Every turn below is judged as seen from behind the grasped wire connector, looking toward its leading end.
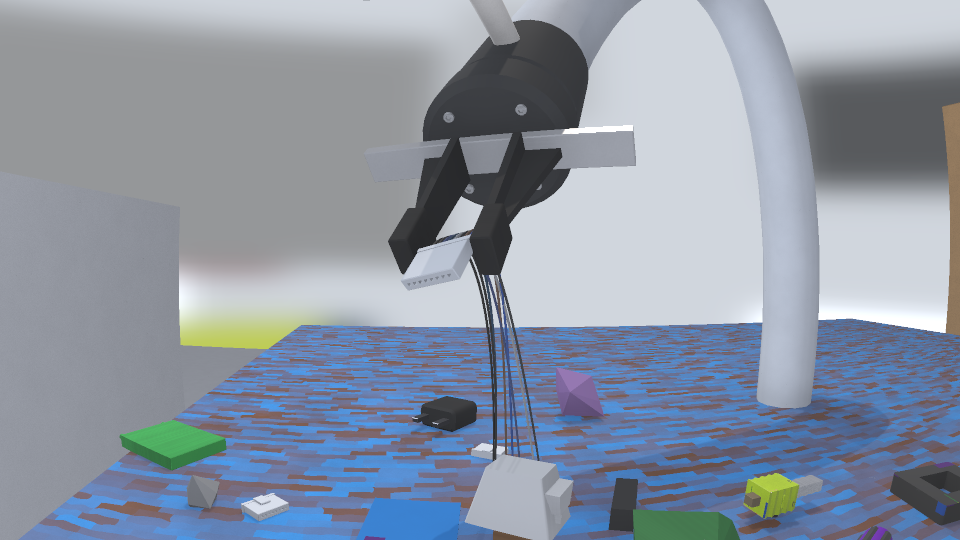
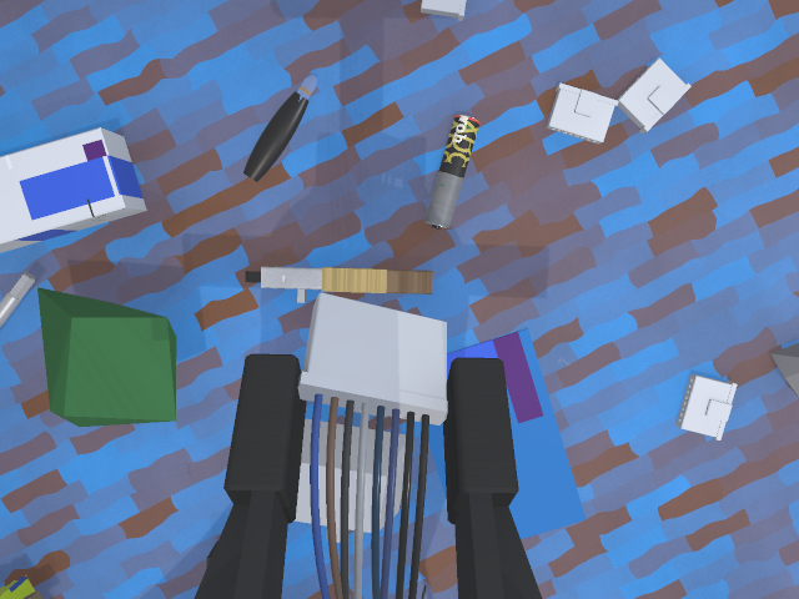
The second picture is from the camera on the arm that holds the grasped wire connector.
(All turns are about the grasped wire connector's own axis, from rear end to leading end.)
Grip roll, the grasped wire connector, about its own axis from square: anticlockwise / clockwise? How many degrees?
17 deg clockwise
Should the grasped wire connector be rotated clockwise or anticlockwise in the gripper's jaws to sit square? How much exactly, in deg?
17 deg anticlockwise
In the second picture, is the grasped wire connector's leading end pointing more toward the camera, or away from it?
Away
